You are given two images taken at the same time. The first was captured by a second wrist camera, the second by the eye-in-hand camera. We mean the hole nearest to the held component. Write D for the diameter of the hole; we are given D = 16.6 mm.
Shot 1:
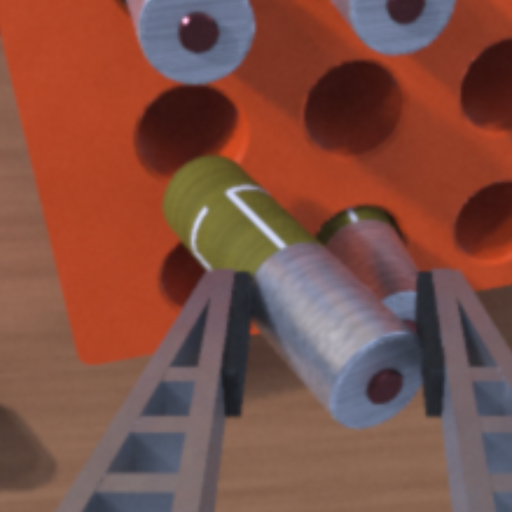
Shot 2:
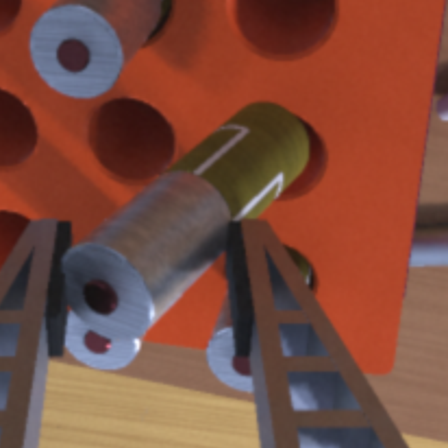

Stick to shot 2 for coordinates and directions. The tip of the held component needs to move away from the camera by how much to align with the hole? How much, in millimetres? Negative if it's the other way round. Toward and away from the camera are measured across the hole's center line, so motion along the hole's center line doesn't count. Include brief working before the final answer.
Shot 2: tip at [269, 141], hole at [275, 155]
Shot 1: tip at [204, 196], hole at [192, 137]
Let g be the gap along the axis, d the offset away from shot 2's camera, and s the offset to the right in shot 2
s ≈ -1.7 mm
In shot 2 it looks -1.9 mm out along the axis: 0.48 g + 0.87 d + 0.01 s = -1.9
In shot 1 it looks 9.1 mm out along the axis: 0.46 g - 0.8 d - 0.38 s = 9.1
Solving: g = 7.5 mm, d = -6.3 mm
Answer: +6.3

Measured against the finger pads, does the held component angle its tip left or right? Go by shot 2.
Right
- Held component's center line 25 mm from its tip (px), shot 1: [282, 278]
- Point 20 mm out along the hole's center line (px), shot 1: [214, 200]
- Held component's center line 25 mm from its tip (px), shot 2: [197, 208]
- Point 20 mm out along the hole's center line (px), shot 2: [255, 214]
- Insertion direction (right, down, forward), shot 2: [0.26, -0.55, 0.80]
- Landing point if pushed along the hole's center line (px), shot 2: [276, 121]
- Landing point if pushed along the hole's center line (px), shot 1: [197, 173]
